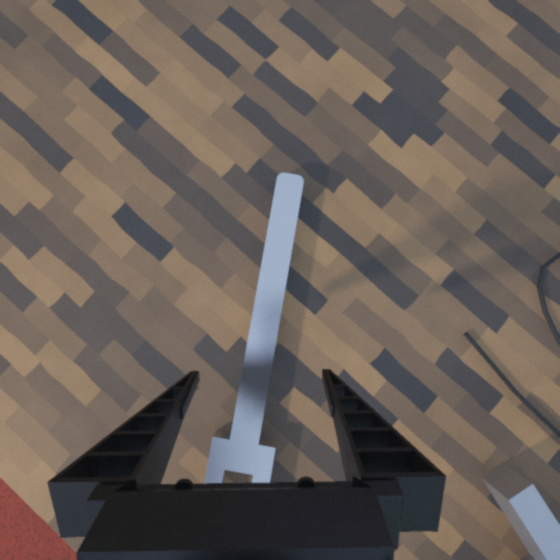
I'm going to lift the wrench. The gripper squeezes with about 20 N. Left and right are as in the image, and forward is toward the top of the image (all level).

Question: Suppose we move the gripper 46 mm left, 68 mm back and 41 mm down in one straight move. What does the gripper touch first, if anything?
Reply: The wrench
